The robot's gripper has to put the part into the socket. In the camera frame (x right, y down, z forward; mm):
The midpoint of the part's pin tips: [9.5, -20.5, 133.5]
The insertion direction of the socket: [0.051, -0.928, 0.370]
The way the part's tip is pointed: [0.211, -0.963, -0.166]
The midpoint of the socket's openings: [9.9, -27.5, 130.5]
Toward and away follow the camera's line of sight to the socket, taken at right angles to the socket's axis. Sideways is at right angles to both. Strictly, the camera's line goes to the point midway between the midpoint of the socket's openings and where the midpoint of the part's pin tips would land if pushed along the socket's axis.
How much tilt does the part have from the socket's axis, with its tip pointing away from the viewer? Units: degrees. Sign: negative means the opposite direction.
-31

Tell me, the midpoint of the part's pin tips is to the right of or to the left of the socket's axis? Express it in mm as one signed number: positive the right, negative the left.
-0.4

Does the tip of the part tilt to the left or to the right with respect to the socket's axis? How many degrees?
11° right

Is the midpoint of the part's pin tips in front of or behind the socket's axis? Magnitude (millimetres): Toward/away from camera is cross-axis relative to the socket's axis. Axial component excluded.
5.4 mm behind
